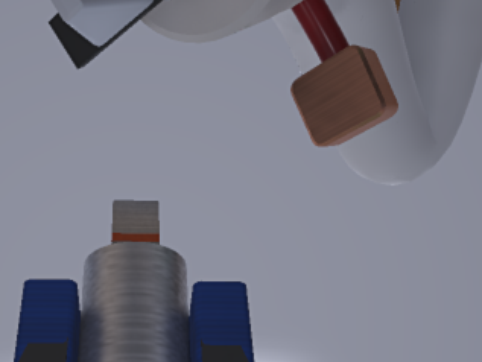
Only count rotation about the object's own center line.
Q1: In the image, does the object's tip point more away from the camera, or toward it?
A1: away
